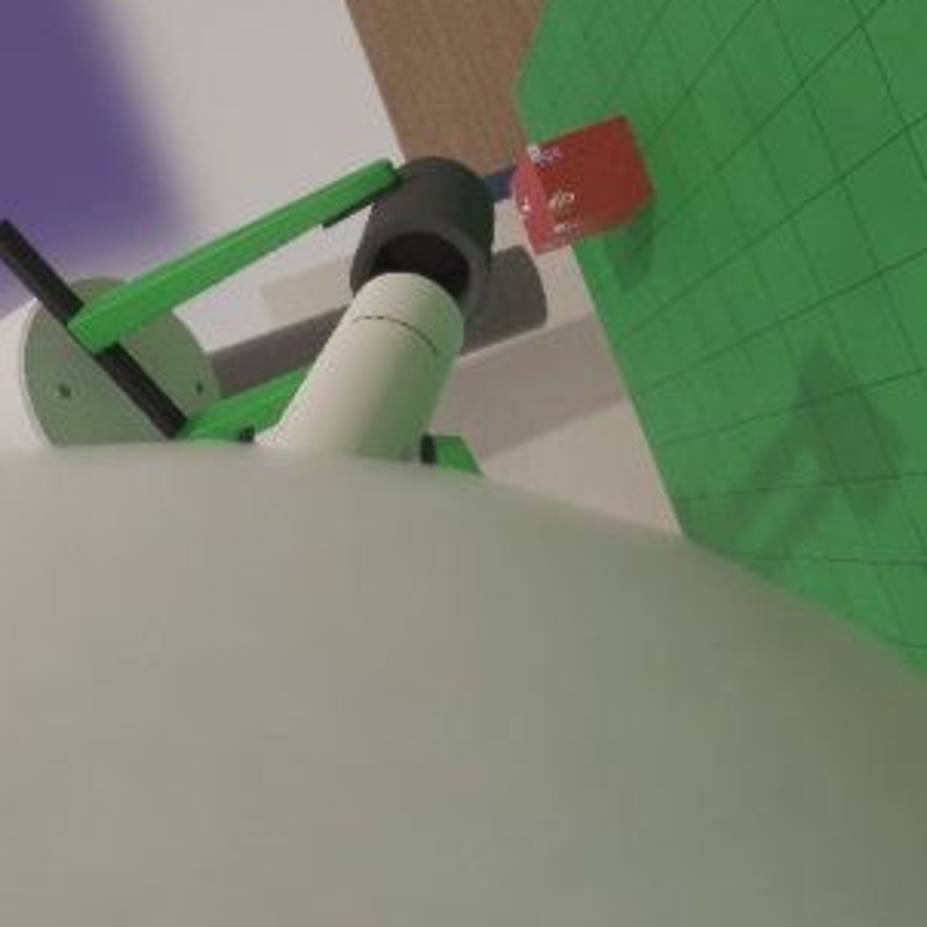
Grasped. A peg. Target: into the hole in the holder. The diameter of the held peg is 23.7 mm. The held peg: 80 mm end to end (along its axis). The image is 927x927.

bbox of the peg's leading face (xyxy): [352, 272, 464, 374]
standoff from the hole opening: 27.6 mm

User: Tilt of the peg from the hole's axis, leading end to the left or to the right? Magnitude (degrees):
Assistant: 8 deg right
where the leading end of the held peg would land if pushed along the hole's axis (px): [420, 266]

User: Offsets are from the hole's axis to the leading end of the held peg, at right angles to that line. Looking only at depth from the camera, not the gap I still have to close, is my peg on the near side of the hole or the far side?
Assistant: It's on the near side.

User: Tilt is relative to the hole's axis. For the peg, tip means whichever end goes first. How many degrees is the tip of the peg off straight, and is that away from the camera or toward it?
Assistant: 4°, toward the camera
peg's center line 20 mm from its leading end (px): [379, 380]
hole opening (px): [419, 284]
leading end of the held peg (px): [407, 325]
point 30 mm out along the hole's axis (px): [405, 351]
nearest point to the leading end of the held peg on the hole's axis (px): [406, 345]
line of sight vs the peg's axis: 34 deg
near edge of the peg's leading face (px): [417, 275]
